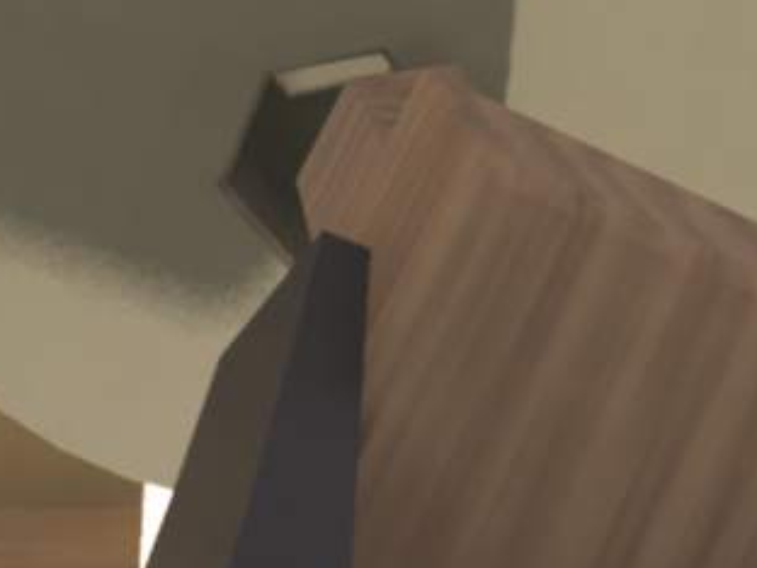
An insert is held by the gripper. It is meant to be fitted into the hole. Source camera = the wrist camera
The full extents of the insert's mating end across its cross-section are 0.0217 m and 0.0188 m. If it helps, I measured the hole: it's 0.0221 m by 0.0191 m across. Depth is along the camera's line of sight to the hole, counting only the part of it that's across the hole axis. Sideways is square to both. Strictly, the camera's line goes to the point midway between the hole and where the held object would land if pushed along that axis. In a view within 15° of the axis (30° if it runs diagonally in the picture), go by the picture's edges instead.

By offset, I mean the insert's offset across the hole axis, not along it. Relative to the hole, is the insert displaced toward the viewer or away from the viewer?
Away from the viewer
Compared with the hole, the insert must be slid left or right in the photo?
Left
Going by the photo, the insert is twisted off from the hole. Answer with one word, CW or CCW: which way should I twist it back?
CCW
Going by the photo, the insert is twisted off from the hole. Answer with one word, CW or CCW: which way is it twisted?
CW
